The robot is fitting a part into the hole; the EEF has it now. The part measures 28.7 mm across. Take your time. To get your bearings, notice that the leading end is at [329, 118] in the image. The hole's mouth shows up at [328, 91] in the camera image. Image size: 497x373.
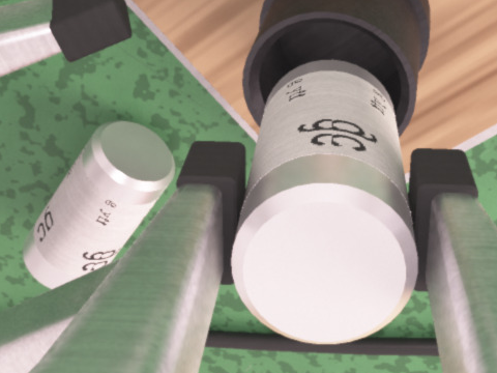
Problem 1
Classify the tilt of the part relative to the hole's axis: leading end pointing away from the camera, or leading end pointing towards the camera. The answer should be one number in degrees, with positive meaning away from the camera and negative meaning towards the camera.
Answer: 11
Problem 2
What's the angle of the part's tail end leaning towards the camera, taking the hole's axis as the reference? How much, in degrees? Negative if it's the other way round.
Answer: 11
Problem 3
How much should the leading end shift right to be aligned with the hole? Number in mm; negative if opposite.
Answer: -1.7
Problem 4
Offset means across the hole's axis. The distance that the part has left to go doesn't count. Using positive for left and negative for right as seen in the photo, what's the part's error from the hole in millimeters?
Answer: -1.7 mm
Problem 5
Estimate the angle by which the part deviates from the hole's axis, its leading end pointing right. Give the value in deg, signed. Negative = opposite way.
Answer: -5
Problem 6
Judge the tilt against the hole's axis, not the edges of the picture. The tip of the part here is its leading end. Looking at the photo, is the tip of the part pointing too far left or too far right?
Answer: It's pointing too far left.
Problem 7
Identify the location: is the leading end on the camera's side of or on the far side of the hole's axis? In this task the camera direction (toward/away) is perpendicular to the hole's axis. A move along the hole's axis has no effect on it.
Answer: Far side
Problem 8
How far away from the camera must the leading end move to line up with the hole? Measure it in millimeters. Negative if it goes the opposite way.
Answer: -3.4
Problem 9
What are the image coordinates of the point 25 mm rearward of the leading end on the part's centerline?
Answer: [327, 169]
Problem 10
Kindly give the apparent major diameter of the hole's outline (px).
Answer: 144
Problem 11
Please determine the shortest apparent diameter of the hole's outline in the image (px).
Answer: 122
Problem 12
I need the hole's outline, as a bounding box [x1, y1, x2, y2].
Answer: [257, 26, 400, 150]
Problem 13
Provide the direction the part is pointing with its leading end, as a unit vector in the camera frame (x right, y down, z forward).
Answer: [0.02, -0.34, 0.94]
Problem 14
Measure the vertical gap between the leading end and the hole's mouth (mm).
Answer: 5.2
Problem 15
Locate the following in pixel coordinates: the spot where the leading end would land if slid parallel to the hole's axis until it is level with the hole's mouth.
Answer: [332, 105]
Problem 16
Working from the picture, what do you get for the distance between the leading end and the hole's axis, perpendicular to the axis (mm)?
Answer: 3.8
